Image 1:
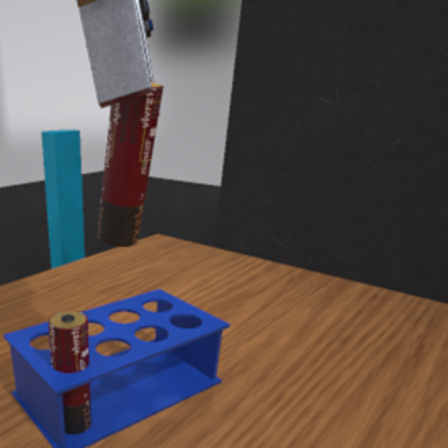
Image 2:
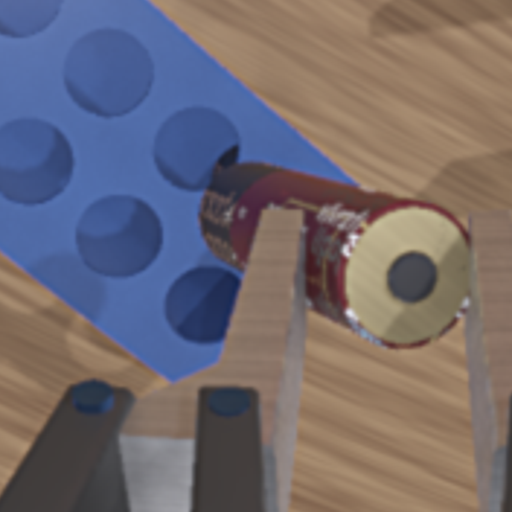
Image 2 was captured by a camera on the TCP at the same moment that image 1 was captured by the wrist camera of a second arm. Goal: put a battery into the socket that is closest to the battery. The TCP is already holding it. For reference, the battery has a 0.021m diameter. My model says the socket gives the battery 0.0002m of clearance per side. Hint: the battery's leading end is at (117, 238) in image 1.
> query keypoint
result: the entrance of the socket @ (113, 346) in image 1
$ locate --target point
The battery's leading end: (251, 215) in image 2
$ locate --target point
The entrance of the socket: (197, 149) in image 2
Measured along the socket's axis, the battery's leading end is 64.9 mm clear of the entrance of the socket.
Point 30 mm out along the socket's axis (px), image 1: (113, 300)
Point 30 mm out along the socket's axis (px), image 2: (219, 181)
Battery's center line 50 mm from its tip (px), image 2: (353, 255)
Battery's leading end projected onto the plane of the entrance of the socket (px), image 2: (196, 140)
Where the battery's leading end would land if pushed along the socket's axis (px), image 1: (117, 347)
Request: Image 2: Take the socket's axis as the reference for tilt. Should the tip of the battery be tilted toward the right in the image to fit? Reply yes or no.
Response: yes
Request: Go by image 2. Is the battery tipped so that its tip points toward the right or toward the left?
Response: Its tip points toward the left.
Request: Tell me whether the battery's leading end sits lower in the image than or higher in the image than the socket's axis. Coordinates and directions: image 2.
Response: Higher
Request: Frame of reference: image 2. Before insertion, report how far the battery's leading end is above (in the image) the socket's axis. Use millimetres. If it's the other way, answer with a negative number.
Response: 2.4
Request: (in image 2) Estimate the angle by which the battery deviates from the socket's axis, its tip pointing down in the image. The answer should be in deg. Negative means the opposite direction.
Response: 8.5
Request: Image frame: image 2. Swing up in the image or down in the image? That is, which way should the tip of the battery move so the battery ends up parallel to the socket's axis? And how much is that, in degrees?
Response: Up, 8.5°
